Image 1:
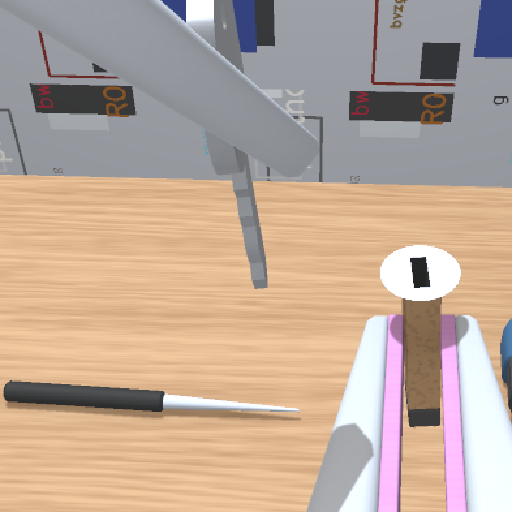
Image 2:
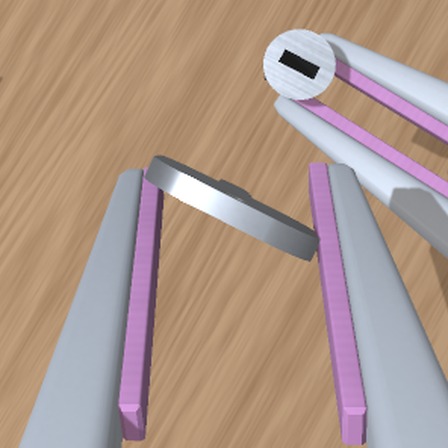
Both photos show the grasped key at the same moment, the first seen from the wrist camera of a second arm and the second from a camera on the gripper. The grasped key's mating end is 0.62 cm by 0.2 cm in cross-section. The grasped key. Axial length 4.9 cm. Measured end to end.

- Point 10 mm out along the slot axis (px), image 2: (302, 58)
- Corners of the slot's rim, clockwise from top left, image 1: (410, 257), (426, 256), (430, 287), (413, 288)
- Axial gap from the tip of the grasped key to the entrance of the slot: 0.1 mm
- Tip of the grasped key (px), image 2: (235, 191)
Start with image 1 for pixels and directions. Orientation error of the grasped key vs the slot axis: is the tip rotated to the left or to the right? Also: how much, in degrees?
0°
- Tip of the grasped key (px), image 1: (261, 284)
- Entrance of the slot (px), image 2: (299, 64)
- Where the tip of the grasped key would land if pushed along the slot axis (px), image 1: (261, 285)
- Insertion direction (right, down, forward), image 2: [0.15, 0.10, 0.98]
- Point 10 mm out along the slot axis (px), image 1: (419, 221)
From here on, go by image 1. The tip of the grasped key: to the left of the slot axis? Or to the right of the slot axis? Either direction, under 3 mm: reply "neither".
Left
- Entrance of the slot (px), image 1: (420, 272)
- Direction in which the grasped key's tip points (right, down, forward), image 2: [0.15, 0.10, 0.98]
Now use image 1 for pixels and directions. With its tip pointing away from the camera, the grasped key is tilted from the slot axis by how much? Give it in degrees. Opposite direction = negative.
0
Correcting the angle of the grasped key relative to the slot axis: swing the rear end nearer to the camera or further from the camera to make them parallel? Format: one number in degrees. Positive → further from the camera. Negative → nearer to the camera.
0
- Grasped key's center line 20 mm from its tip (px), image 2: (233, 197)
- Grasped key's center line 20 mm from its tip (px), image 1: (241, 180)
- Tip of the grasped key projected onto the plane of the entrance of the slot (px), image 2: (235, 191)
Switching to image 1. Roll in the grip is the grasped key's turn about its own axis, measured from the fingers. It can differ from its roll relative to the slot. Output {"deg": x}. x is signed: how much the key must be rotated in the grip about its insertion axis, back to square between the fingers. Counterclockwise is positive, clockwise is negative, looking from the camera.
{"deg": 28}
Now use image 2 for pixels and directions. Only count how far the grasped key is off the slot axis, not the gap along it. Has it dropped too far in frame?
Yes
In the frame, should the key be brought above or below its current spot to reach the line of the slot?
Above
